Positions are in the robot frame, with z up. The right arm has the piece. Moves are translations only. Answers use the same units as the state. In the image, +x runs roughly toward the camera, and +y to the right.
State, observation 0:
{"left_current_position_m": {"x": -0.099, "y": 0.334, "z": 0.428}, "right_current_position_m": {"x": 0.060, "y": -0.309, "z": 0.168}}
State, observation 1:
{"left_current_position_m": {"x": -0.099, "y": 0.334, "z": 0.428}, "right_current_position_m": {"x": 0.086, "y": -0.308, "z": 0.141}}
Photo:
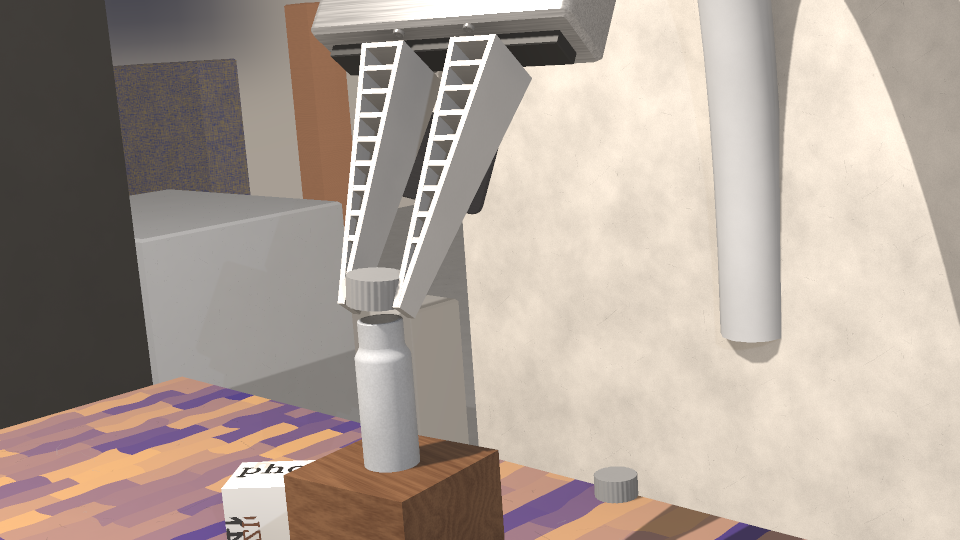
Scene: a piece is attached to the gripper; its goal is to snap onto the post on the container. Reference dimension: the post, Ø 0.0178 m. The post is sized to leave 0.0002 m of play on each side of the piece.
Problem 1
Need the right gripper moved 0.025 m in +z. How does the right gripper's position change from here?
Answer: {"x": 0.000, "y": 0.000, "z": 0.025}
